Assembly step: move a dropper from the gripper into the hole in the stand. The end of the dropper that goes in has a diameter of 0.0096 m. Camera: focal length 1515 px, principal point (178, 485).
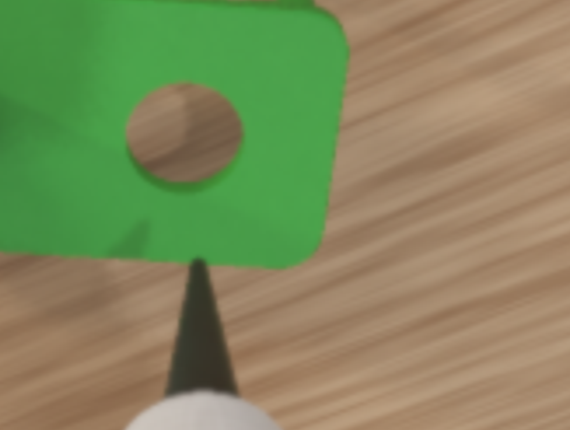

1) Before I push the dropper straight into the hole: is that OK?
Yes. It's lined up and straight, so slide it straight in.
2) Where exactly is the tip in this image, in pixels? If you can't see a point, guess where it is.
(198, 265)
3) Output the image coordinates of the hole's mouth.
(184, 139)
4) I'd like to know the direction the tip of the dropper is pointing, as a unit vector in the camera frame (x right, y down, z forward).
[0.00, -0.60, 0.80]
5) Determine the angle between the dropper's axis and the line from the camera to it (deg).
29°
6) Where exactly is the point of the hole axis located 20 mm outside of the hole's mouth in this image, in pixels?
(186, 210)
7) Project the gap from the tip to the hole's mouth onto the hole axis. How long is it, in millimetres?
34.6 mm
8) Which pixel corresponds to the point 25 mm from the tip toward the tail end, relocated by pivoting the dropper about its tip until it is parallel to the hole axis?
(202, 389)
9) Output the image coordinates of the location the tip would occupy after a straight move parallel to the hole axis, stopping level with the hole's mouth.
(193, 135)
